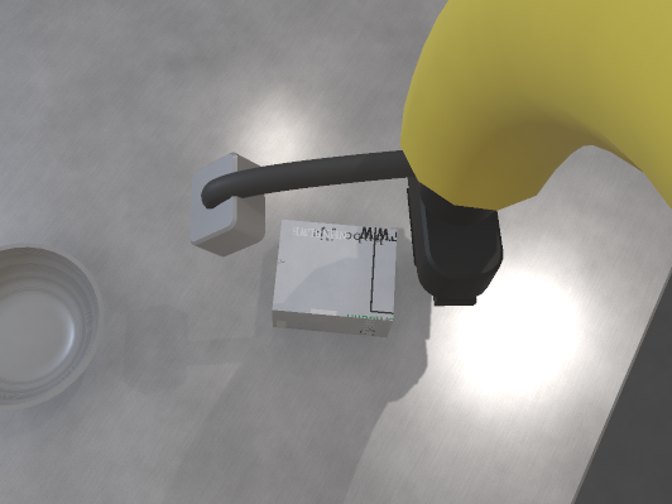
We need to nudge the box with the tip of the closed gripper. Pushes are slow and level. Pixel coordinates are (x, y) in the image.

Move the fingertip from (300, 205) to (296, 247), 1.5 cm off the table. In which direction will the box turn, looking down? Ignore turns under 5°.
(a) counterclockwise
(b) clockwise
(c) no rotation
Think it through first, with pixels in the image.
In the image, it goes mostly down.
The center of mass is at (334, 278).
The push's line passes left of the center of mass.
Pushing down, left of the center of mass, turns it counterclockwise.
Answer: a
